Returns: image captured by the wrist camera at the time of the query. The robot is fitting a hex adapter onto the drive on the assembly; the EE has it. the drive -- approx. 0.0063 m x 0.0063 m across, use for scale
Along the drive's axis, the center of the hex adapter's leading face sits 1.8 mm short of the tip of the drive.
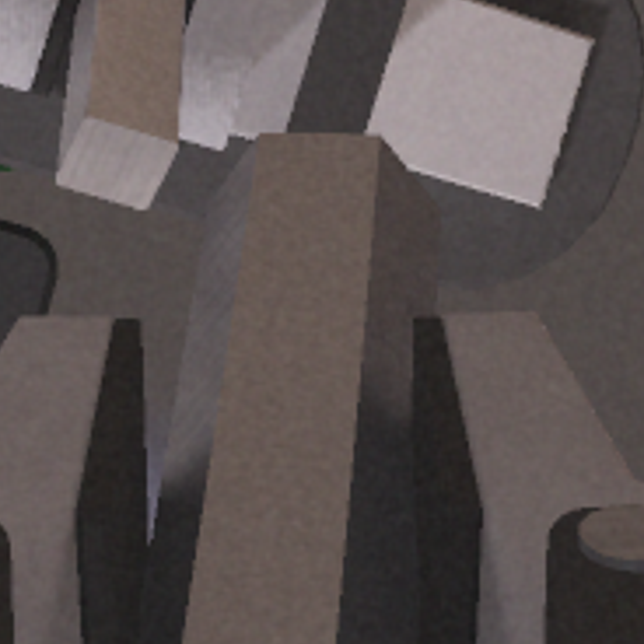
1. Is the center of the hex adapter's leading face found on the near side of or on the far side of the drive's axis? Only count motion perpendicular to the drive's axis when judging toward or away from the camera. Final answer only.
Far side

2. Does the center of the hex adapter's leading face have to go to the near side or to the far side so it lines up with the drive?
Near side

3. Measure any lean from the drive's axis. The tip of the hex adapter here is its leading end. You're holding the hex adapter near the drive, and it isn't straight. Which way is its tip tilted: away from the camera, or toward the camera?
toward

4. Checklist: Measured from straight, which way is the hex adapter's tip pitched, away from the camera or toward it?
The tip is pitched 2° toward the camera.

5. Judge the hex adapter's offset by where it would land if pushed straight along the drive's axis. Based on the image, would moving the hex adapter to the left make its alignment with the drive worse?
No

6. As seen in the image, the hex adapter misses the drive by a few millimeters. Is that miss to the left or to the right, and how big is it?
To the right, 13.3 mm

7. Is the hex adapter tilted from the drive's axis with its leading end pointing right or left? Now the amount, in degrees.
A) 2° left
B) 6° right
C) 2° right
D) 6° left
B

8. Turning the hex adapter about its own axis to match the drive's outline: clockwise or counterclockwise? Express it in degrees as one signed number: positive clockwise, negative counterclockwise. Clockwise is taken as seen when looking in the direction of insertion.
-4
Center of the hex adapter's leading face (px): (324, 203)
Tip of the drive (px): (116, 164)
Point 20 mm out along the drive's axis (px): (96, 406)
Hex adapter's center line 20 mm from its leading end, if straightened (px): (333, 450)
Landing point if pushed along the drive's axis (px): (323, 183)
